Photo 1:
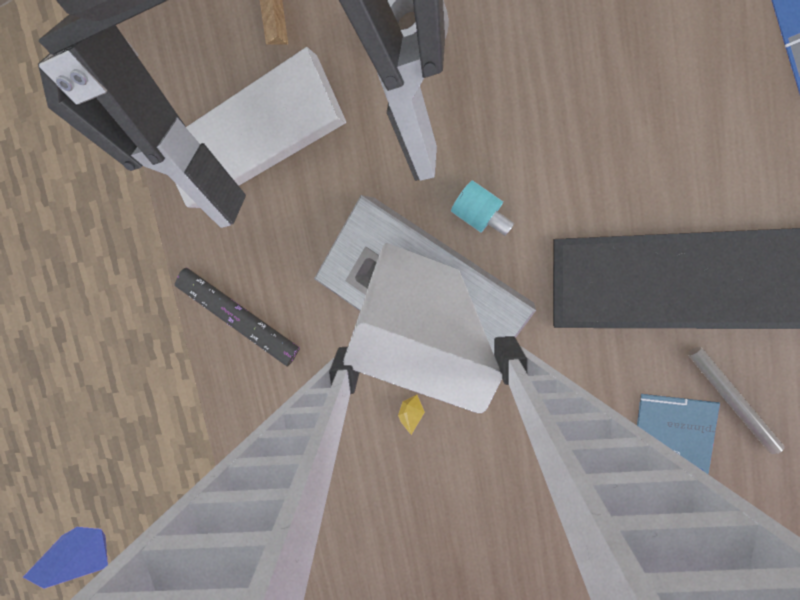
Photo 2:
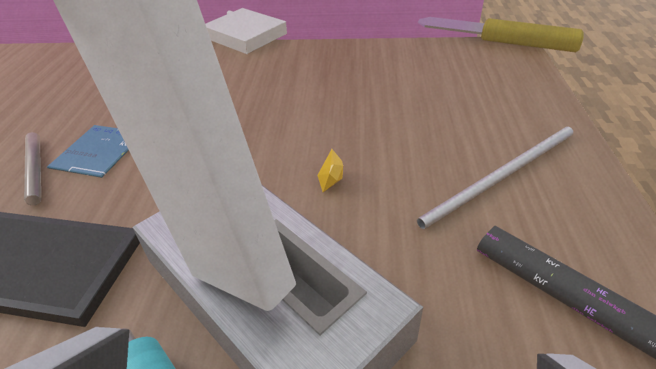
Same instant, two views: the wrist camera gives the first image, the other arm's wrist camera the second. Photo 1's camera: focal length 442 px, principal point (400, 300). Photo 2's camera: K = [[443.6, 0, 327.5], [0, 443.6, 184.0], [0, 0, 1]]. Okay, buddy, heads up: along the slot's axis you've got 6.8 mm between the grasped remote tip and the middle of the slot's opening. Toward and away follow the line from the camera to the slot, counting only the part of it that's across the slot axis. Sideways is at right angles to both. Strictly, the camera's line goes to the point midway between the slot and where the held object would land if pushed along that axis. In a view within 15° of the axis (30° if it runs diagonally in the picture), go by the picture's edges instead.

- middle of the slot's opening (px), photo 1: (392, 289)
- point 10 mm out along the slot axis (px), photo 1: (387, 292)
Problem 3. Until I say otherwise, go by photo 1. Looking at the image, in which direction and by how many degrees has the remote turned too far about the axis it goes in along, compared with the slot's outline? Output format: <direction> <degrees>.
counterclockwise 11
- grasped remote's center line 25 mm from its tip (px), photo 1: (418, 281)
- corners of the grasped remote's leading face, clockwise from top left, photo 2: (189, 275), (218, 251), (298, 282), (269, 313)
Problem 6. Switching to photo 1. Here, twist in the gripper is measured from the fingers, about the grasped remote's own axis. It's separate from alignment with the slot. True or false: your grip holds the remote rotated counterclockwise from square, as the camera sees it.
False
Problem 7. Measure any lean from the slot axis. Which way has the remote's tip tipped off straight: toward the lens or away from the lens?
Away from the lens, by 8°.
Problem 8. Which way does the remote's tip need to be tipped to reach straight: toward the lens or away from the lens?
Toward the lens, by 8°.
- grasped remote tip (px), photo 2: (241, 278)
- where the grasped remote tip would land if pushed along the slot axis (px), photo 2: (244, 289)
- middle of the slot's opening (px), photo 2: (295, 269)
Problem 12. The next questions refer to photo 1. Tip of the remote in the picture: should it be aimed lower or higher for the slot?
lower
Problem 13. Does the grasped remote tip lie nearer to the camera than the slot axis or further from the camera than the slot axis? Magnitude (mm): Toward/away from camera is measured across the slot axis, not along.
20.9 mm nearer
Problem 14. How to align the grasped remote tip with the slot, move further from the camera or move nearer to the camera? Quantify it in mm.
20.9 mm further
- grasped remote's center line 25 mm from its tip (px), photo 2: (218, 226)
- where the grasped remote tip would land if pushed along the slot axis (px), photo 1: (420, 267)
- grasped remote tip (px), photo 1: (418, 268)
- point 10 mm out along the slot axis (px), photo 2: (293, 253)
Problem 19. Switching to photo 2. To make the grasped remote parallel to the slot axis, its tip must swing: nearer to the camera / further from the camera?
further
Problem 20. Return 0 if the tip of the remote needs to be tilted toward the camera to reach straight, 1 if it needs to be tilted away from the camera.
1
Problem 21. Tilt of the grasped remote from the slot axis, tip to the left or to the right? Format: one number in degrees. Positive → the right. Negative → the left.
7
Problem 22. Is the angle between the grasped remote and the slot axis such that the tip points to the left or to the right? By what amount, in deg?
7° right
